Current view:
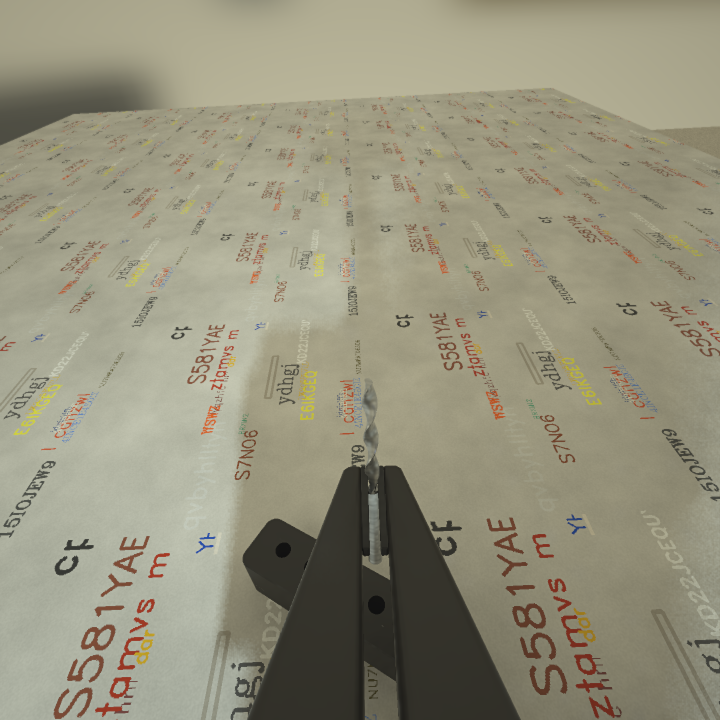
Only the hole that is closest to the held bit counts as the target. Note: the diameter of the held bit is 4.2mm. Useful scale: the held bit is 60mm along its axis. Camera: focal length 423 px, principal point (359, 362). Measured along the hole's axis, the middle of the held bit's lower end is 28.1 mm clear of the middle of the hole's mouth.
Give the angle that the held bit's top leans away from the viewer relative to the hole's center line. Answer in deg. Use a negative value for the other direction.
18

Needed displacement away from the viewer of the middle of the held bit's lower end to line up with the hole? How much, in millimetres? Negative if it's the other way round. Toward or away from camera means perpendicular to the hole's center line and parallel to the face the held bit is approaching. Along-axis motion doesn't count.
-3

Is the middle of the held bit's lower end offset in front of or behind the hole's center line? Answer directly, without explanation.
Behind

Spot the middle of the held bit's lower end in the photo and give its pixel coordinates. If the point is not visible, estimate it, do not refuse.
(375, 559)

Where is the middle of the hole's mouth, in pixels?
(376, 604)

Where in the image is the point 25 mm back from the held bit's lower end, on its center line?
(372, 493)

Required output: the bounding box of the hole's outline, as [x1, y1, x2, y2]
[367, 595, 385, 614]

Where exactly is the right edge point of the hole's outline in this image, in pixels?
(385, 604)

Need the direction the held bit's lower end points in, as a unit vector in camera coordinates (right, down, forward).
[0.04, 0.92, 0.39]

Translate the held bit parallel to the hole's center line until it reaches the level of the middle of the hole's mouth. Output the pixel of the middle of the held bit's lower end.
(376, 596)

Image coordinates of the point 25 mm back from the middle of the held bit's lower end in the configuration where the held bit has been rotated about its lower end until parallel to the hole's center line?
(373, 517)
